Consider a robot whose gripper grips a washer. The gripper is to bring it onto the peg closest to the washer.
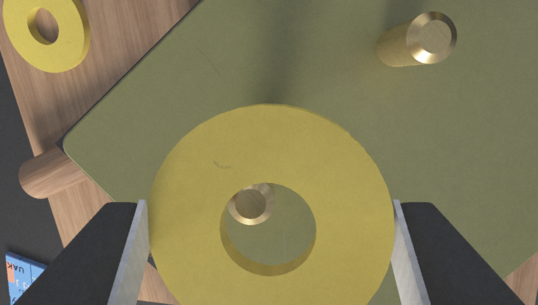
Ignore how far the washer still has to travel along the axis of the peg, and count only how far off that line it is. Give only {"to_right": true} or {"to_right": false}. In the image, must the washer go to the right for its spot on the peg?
{"to_right": false}

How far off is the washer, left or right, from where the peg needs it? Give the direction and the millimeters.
4.4 mm right

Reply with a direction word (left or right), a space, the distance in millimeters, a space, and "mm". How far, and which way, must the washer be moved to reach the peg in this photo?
left 4.4 mm

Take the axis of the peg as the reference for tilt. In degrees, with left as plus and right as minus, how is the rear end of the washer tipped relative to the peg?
+6°
